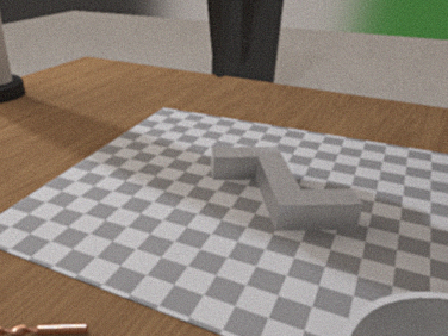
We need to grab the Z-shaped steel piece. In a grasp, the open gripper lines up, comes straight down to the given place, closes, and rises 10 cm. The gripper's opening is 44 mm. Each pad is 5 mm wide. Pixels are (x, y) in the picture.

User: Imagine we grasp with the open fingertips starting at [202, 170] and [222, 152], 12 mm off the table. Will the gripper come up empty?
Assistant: Yes.
